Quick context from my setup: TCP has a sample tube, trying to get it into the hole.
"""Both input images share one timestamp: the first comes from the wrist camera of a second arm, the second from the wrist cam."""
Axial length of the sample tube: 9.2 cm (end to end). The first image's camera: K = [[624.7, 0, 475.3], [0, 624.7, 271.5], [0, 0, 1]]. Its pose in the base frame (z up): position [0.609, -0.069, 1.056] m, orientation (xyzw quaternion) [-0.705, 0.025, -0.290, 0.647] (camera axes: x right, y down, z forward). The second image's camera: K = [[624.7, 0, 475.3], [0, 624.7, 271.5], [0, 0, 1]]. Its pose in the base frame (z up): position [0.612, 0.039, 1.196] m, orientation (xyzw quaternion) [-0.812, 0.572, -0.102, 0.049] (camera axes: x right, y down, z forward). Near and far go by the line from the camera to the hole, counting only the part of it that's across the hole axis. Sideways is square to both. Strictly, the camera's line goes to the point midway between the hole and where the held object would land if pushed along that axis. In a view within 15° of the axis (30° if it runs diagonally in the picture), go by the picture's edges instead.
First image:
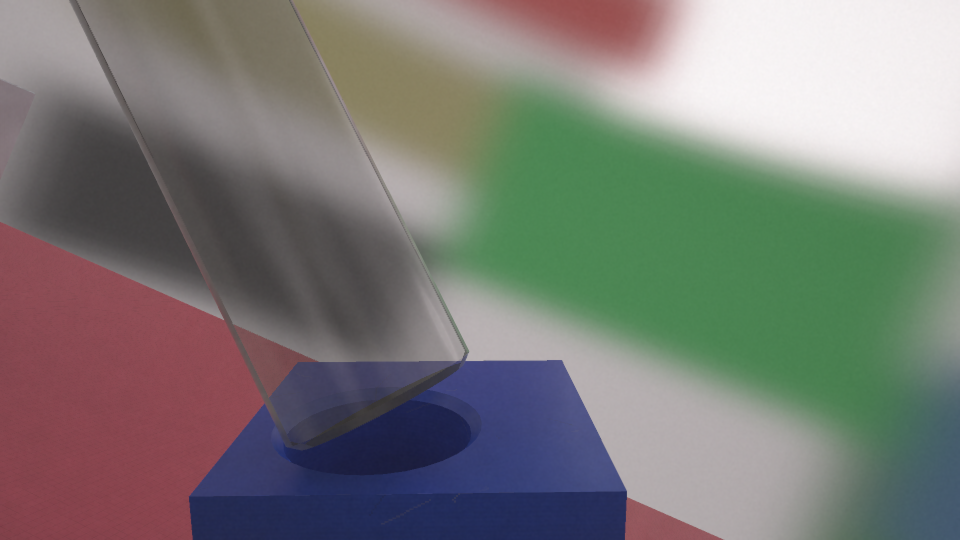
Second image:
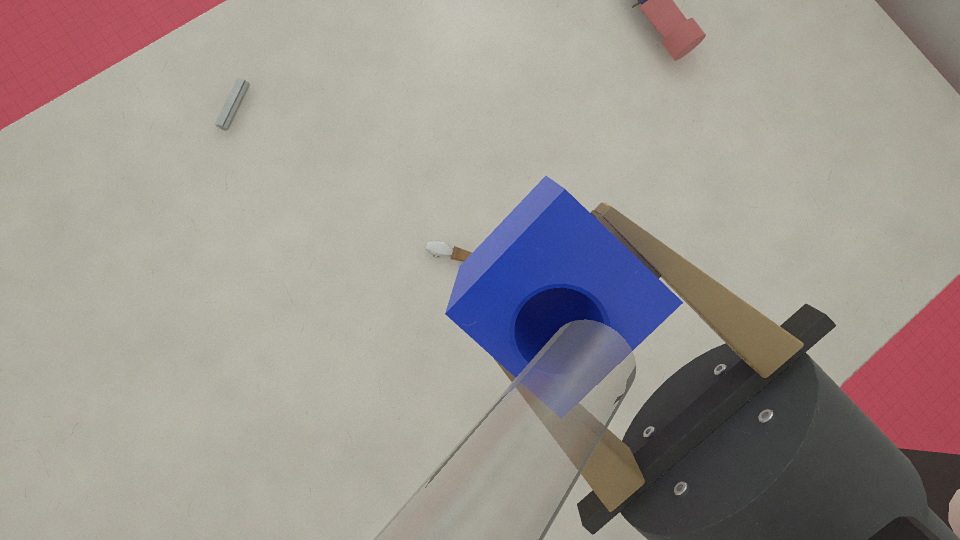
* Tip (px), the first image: (384, 404)
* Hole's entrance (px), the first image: (378, 424)
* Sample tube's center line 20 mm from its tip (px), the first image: (307, 248)
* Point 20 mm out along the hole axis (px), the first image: (374, 273)
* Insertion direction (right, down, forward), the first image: [0.00, 0.98, 0.18]
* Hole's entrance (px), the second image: (559, 333)
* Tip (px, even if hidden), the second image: (593, 358)
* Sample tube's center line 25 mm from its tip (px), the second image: (555, 410)
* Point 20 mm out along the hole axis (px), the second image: (568, 358)
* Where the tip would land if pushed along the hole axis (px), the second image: (589, 350)
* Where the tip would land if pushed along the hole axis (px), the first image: (385, 456)
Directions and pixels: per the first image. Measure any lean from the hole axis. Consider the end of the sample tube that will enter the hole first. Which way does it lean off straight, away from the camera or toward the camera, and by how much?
Toward the camera, 17°
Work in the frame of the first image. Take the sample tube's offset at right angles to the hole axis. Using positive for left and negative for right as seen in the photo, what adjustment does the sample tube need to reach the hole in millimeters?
+0.7 mm
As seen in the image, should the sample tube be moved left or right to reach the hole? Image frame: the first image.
Left
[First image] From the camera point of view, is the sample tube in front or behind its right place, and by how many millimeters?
In front, 9.3 mm
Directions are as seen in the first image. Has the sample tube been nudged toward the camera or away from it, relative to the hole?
Toward it
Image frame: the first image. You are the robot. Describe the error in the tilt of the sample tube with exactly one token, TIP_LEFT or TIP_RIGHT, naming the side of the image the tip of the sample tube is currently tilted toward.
TIP_RIGHT
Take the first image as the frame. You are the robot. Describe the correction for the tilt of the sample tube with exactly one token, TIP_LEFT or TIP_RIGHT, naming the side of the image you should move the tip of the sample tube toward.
TIP_LEFT
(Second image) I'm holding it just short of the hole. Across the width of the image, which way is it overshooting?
To the right.
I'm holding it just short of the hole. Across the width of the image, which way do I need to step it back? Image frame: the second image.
To the left.
